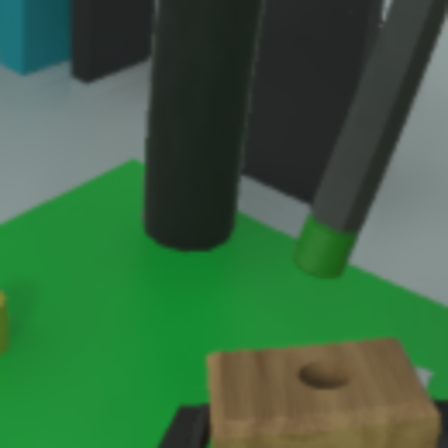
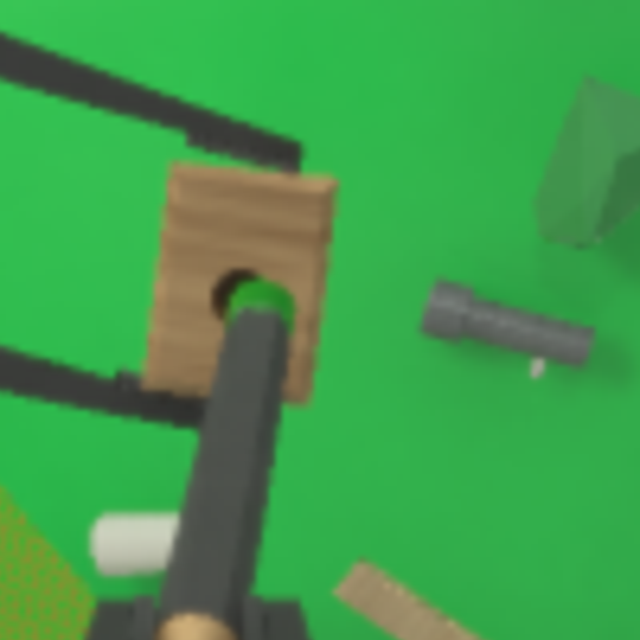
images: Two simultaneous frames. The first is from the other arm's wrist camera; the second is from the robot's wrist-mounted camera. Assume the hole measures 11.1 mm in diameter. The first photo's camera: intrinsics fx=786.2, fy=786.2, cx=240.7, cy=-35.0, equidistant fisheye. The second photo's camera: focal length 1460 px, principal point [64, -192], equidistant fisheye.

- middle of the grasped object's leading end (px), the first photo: [315, 268]
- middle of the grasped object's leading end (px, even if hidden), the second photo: [263, 305]
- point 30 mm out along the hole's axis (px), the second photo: [238, 318]

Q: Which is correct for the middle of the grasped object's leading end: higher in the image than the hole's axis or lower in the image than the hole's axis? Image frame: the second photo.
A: higher
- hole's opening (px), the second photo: [242, 299]

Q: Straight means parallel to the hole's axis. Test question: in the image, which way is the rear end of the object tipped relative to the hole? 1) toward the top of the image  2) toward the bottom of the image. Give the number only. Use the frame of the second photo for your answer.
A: 2

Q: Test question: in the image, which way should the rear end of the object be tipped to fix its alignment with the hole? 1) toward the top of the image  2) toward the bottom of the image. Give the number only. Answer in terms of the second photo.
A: 1
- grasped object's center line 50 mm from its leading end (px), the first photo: [413, 22]
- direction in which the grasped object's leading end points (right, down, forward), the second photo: [0.21, -0.13, 0.97]
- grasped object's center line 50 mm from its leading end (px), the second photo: [230, 475]
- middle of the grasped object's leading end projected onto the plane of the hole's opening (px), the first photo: [314, 365]
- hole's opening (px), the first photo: [326, 374]
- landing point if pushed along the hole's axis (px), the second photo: [264, 292]

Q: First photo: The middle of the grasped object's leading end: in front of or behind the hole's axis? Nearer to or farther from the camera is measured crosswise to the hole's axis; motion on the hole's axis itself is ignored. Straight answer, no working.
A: behind
